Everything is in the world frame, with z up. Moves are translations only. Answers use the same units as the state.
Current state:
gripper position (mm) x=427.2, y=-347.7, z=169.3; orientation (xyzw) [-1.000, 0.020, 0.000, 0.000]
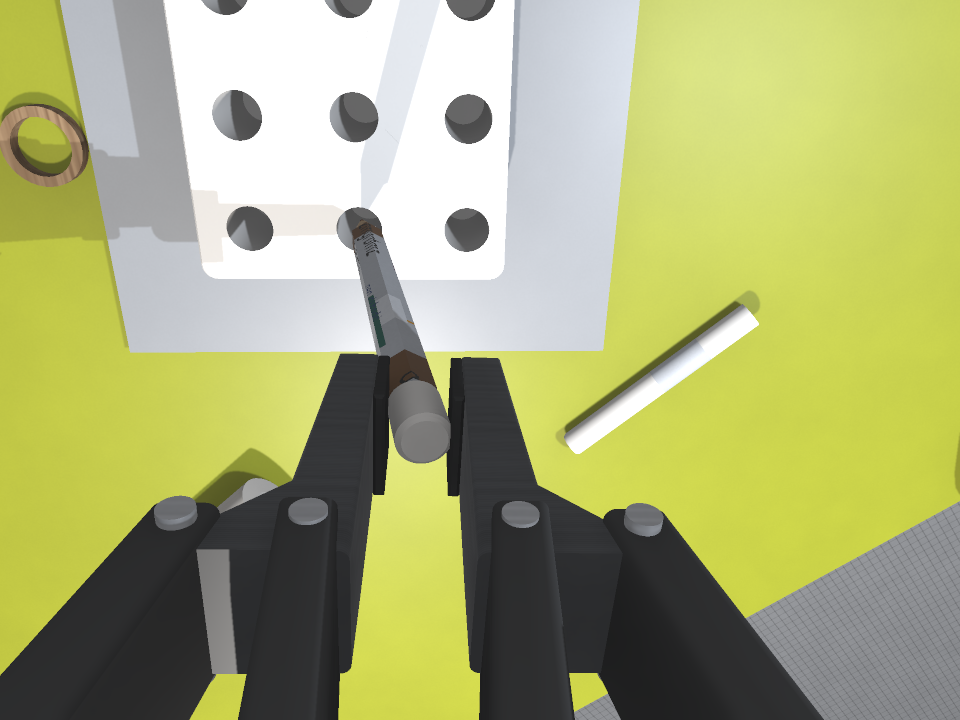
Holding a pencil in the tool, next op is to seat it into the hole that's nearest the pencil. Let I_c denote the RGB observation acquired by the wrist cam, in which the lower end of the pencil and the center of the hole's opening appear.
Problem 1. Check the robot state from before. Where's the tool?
x=427.2, y=-347.7, z=169.3
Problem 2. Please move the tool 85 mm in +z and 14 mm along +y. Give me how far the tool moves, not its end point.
x=0.0, y=14.0, z=85.0
